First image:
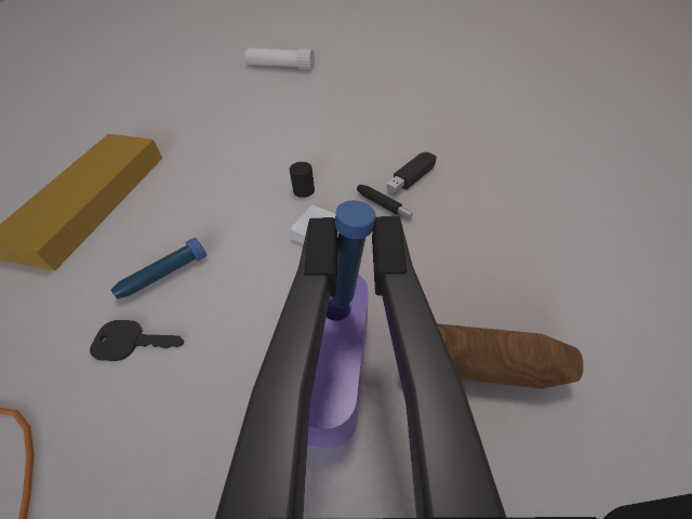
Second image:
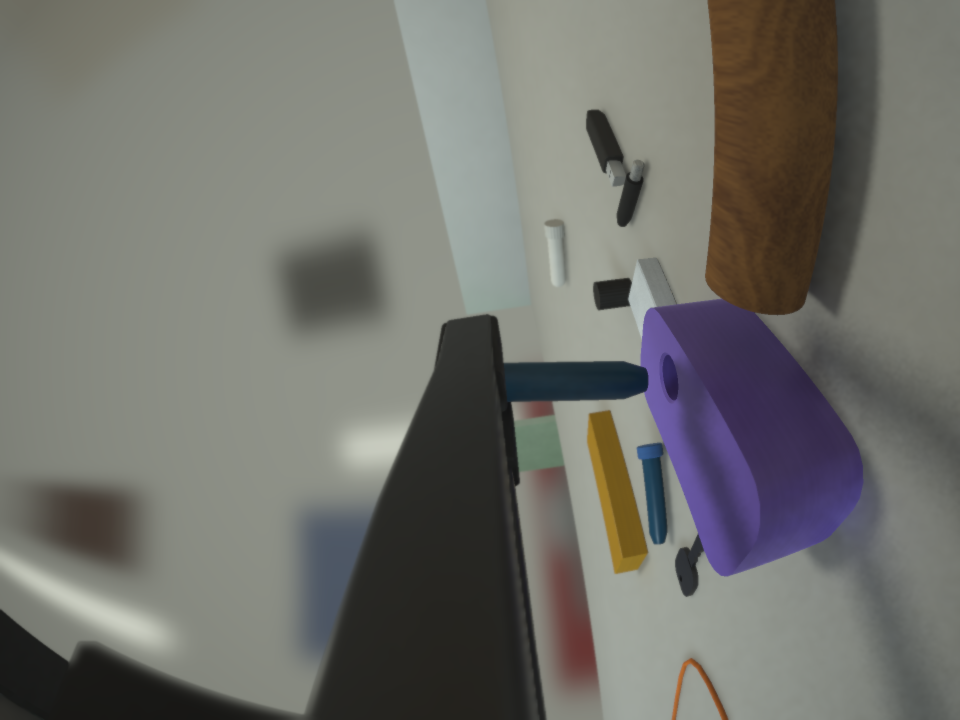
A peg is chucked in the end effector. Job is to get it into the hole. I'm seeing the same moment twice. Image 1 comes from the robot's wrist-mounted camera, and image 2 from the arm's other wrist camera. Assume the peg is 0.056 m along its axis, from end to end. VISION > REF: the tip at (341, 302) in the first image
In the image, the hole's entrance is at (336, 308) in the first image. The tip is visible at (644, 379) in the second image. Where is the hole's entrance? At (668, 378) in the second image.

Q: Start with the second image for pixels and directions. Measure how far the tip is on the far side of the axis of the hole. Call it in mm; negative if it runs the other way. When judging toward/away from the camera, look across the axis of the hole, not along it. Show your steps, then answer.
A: The second image: tip at (644, 379), hole at (668, 378)
The first image: tip at (341, 302), hole at (336, 308)
Let g be the gap along the axis, d the offset away from the second image's camera, and s the offset downward in the second image
s ≈ -0.7 mm
In the second image it looks 6.7 mm out along the axis: 0.94 g + 0.35 d = 6.7
In the first image it looks 2.4 mm across the axis (right is positive): -0.52 d - 0.85 s = 2.4
Solving: g = 8.4 mm, d = -3.5 mm
Final answer: -3.5
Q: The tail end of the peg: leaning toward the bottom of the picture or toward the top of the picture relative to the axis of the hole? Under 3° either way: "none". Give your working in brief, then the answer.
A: Tip at (644, 379)
30 mm back along its center line: (537, 381)
If it were straight, that would be at (538, 396)
The difference has a component of 14.2 px toward the top of the picture
At about 3.74 px/mm, that's 14.2 / 3.74 = 3.8 mm
Its tail end leans asin(3.8 / 30) = 7° that way, so its tip points toward the bottom of the picture
Final answer: up
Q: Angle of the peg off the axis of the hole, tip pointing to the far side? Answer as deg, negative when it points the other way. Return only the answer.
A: 3
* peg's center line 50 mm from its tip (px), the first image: (353, 225)
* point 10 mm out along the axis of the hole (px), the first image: (335, 296)
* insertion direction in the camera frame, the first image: [0.02, 0.64, 0.77]
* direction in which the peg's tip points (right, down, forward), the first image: [-0.11, 0.66, 0.74]
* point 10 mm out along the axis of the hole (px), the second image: (636, 383)
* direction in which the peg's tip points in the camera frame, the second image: [1.00, -0.01, -0.05]
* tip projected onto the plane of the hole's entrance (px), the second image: (672, 375)
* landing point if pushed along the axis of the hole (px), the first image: (341, 312)
